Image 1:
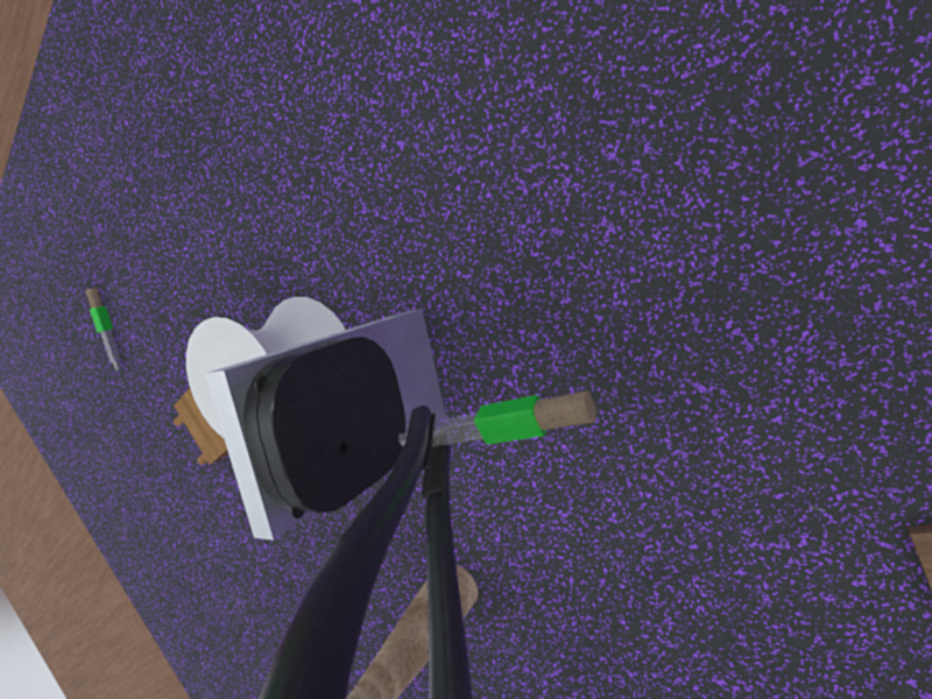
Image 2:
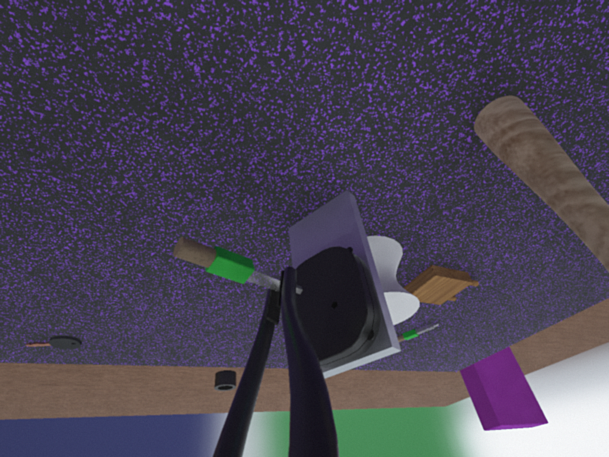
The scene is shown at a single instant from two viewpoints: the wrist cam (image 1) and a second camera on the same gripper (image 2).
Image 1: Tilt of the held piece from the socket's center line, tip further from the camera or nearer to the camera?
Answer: Further
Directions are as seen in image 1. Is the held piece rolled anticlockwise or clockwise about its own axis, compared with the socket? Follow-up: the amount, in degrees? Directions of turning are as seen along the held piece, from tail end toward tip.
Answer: Hard to tell from this view: probably between 13 deg anticlockwise and 46 deg anticlockwise. A closer look or another angle would help.
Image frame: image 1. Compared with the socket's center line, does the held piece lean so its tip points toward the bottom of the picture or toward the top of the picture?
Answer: Down
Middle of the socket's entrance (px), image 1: (343, 447)
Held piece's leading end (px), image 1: (402, 439)
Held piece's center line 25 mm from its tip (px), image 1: (471, 427)
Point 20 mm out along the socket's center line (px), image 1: (392, 447)
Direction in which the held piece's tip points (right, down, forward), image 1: [-0.83, 0.23, 0.51]
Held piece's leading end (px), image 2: (300, 290)
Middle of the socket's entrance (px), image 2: (334, 304)
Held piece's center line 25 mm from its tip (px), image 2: (255, 274)
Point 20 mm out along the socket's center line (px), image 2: (309, 292)
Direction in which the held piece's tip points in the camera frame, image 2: [0.73, 0.38, 0.57]
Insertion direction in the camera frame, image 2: [0.64, 0.44, 0.62]
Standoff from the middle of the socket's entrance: 24 mm
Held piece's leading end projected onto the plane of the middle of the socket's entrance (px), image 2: (330, 305)
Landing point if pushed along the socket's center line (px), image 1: (343, 440)
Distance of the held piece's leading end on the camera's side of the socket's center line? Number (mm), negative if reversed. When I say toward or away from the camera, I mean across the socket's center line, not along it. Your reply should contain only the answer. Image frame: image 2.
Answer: -2
